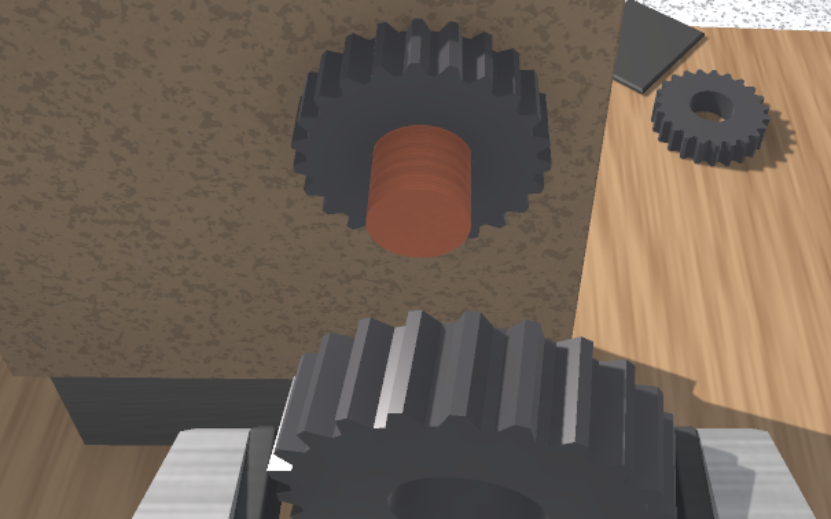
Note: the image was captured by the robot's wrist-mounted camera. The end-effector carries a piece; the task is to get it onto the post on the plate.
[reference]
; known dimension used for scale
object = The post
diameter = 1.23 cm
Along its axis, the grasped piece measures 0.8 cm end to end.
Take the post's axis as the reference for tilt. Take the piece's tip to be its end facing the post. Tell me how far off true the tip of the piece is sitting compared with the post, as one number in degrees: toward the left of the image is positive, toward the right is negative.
-7°

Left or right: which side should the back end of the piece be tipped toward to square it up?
Right

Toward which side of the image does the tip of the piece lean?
Right

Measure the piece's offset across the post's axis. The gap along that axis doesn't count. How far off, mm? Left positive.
-7 mm

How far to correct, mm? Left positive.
7 mm

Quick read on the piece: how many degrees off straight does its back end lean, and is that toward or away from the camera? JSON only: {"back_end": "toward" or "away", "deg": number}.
{"back_end": "away", "deg": 3}

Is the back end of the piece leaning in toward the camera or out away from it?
away

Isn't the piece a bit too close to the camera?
Yes

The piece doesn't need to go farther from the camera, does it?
Yes, it does.

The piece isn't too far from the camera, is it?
No, it isn't.
